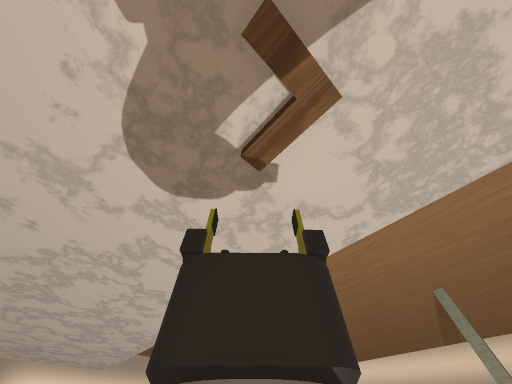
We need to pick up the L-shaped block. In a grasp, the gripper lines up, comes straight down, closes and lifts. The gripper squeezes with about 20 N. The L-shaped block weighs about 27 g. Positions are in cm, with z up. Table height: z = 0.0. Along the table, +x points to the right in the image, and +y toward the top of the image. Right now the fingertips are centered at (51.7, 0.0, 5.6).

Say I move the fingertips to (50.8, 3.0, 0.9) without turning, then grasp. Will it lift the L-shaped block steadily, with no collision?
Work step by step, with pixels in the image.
Open fingertips: (212, 154) and (278, 155)
Their height above the table: 0.9 cm
Way in: a finger hits the L-shaped block at (280, 151).
Answer: No.
